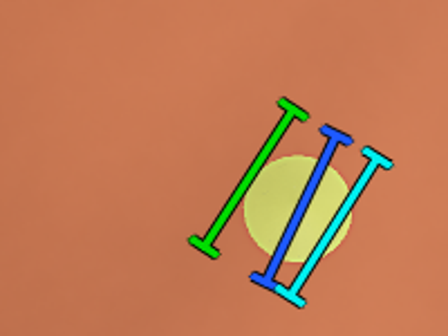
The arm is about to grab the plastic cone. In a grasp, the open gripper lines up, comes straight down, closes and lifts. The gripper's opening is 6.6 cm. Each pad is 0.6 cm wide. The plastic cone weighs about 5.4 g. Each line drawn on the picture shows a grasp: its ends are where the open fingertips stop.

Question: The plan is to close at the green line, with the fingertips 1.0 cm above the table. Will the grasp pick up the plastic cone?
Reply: No
